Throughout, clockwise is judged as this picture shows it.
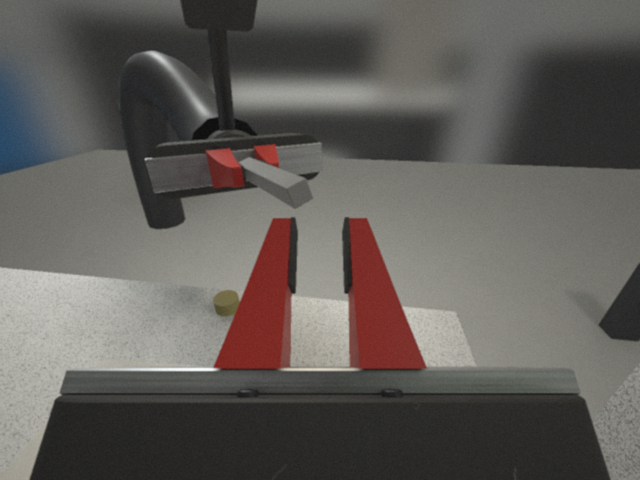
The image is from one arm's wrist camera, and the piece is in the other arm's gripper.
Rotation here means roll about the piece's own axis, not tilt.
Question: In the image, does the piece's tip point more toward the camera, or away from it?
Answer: Toward

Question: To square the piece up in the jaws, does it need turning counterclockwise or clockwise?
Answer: Clockwise

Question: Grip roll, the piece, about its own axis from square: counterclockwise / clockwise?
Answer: Counterclockwise
